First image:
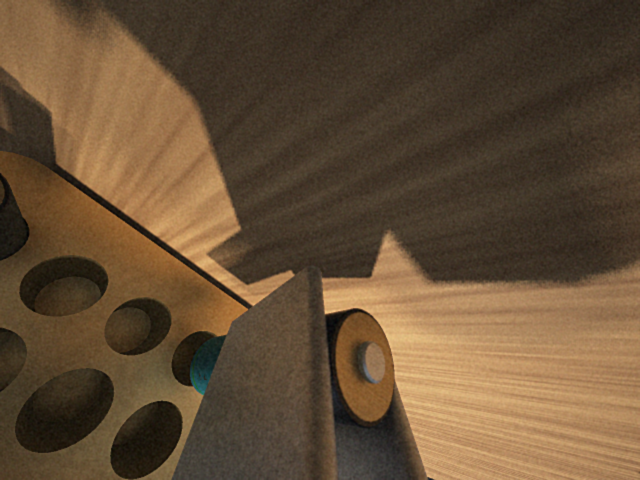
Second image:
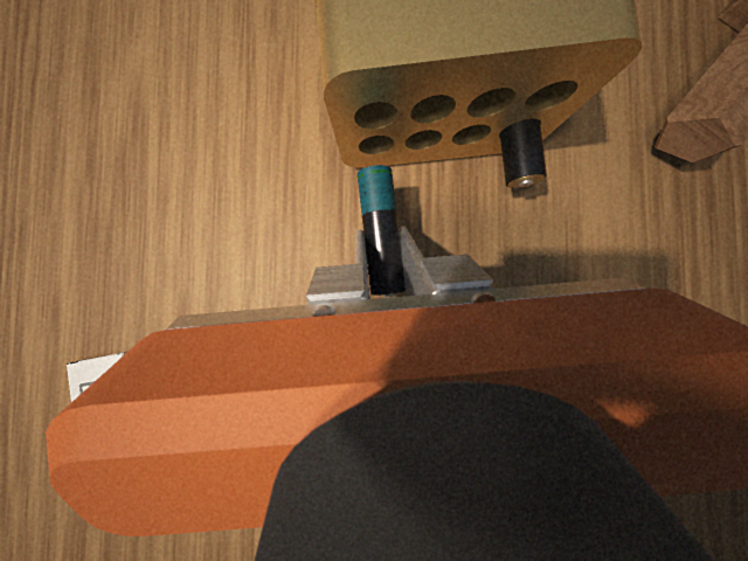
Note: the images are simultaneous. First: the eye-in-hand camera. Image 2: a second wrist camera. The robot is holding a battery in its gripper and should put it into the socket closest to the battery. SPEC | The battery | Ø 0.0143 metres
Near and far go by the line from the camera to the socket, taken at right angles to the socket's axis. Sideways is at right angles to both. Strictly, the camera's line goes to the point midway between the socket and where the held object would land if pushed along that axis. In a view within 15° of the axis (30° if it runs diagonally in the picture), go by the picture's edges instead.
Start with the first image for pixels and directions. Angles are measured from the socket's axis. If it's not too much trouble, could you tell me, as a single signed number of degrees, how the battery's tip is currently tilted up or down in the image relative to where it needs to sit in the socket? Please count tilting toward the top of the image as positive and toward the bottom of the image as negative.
-3°

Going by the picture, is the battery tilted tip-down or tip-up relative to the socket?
tip-down

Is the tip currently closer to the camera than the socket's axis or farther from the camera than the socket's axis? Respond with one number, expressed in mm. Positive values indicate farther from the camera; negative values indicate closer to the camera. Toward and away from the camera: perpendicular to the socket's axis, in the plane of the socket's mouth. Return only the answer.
1.5

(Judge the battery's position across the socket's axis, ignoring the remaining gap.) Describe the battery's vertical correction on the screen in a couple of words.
Move it up

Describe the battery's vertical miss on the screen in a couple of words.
Too far down
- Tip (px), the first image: (217, 364)
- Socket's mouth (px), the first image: (199, 357)
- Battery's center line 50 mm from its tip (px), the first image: (367, 361)
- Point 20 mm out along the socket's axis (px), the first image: (227, 360)
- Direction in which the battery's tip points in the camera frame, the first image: [-0.68, 0.37, 0.64]
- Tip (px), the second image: (374, 171)
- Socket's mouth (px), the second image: (376, 145)
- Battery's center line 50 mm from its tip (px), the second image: (388, 293)
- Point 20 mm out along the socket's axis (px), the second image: (380, 193)
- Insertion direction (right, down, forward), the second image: [-0.09, -0.99, 0.05]
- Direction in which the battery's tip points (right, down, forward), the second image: [-0.11, -0.99, 0.00]
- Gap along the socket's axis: 11.1 mm
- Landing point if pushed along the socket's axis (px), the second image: (371, 145)
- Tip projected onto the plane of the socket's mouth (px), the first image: (202, 362)
